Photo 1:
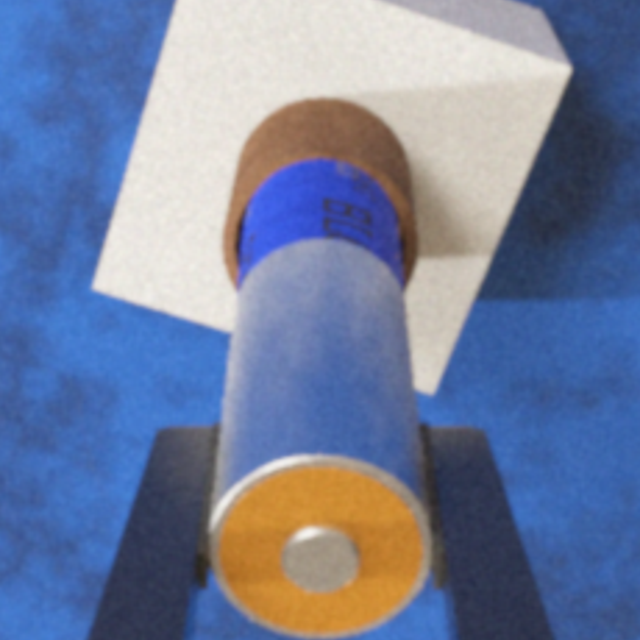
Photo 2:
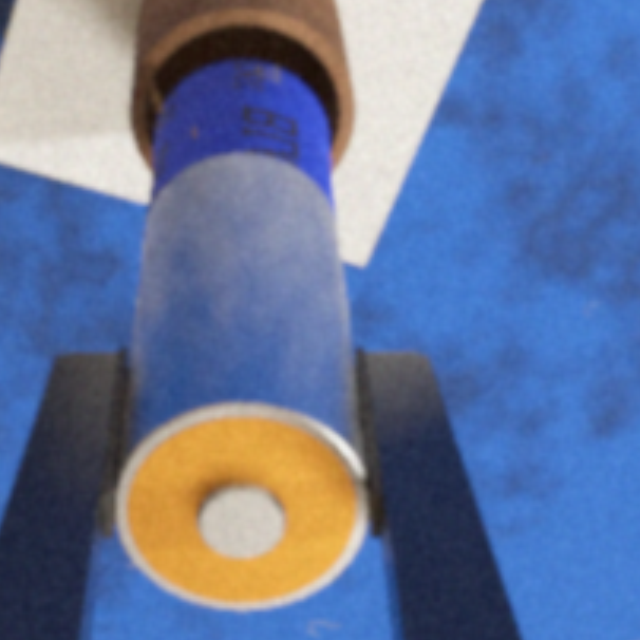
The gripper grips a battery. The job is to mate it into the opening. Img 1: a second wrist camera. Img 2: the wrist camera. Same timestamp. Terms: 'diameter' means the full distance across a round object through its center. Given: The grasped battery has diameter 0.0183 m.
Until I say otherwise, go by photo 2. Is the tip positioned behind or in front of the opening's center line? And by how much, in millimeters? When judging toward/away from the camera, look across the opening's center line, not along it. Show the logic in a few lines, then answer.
Photo 2: tip at (241, 140), opening at (242, 115)
Photo 1: tip at (320, 229), opening at (319, 247)
Let g be the gap along the axis, d the offset away from photo 2's camera, and s the offset to the right in photo 2
s ≈ -0.2 mm
In photo 2 it looks 2.6 mm out along the axis: 0.43 g + 0.9 d = 2.6
In photo 1 it looks -2.2 mm out along the axis: 0.38 g - 0.92 d + 0.07 s = -2.2
Solving: g = 0.6 mm, d = 2.6 mm
=> 2.6 mm behind
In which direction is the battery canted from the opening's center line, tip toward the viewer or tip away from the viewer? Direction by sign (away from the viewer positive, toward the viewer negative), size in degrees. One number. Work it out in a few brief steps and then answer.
If it were straight, the battery would be seen about 26° from end-on
It's seen about 24° from end-on
Its back end leans 26 - 24 = 2° toward the viewer, so its tip points away from the viewer
=> 2
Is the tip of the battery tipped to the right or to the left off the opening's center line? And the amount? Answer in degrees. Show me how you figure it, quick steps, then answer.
Tip at (241, 140)
50 mm back along its center line: (241, 398)
If it were straight, that would be at (252, 418)
The difference has a component of 9.8 px to the left
At about 12.54 px/mm, that's 9.8 / 12.54 = 0.8 mm
Its back end leans asin(0.8 / 50) = 1° that way, so its tip points to the right
=> 1° right
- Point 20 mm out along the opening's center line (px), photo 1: (316, 317)
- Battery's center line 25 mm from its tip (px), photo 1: (320, 324)
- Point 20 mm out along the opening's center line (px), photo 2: (246, 206)
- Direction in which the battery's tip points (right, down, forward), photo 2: [0.00, -0.48, 0.88]
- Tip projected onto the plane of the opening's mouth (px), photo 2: (241, 138)
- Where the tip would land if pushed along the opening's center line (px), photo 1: (320, 227)
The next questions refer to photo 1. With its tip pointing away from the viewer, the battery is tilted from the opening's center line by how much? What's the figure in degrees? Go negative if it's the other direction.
-2
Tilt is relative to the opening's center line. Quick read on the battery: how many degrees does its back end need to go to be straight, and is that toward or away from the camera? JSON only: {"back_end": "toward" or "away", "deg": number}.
{"back_end": "toward", "deg": 2}
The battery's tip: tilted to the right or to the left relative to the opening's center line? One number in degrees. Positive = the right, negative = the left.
-1
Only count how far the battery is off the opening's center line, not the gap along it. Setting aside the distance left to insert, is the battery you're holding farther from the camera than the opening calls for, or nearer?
Nearer
